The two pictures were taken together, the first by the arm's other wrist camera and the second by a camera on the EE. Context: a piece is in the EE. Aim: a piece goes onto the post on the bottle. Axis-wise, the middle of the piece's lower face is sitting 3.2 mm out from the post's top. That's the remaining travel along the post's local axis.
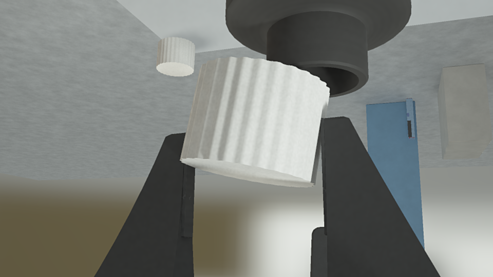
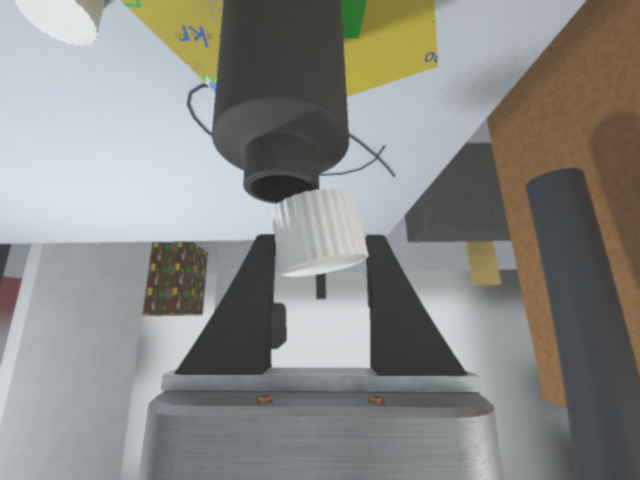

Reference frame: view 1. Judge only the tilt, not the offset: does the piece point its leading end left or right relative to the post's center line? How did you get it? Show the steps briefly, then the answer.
Leading end at (264, 83)
20 mm back along its center line: (251, 152)
If it were straight, that would be at (263, 153)
The difference has a component of 12.0 px left
At about 3.69 px/mm, that's 12.0 / 3.69 = 3.3 mm
Its back end leans asin(3.3 / 20) = 9° that way, so its leading end points right
Final answer: right
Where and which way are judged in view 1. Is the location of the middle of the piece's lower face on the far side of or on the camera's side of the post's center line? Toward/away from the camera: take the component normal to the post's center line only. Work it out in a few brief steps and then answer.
View 1: leading end at (264, 83), post at (316, 83)
View 2: leading end at (313, 208), post at (281, 190)
Let g be the gap along the axis, d the offset away from view 1's camera, and s the offset to the right in view 1
s ≈ -15.0 mm
In view 1 it looks -0.3 mm out along the axis: 0.93 g + 0.35 d + 0.02 s = -0.3
In view 2 it looks 7.4 mm out along the axis: 0.9 g - 0.43 d - 0.06 s = 7.4
Solving: g = 3.2 mm, d = -8.5 mm
Final answer: camera's side
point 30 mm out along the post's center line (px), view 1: (317, 183)
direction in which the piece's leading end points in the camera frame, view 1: [0.18, -0.97, 0.19]
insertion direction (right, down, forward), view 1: [0.02, -0.97, 0.24]
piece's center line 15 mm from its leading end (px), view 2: (319, 241)
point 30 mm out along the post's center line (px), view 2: (280, 264)
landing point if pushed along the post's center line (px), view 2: (313, 201)
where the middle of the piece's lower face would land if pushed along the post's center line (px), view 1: (264, 72)
